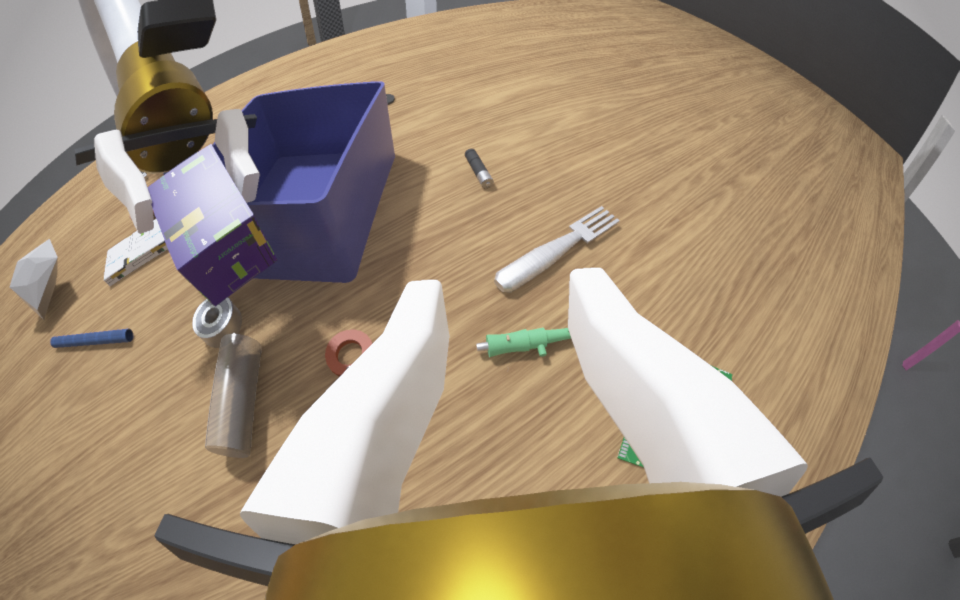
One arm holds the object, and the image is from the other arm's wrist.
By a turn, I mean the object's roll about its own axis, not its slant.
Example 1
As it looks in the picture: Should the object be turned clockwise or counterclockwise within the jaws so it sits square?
clockwise

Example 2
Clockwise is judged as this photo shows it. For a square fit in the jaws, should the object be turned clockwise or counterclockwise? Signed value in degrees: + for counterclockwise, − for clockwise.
-27
